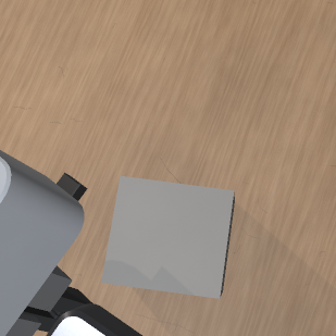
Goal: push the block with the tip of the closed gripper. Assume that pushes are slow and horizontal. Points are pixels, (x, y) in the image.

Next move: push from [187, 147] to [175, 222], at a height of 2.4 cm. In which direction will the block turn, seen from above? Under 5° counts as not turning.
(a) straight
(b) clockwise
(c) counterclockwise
a
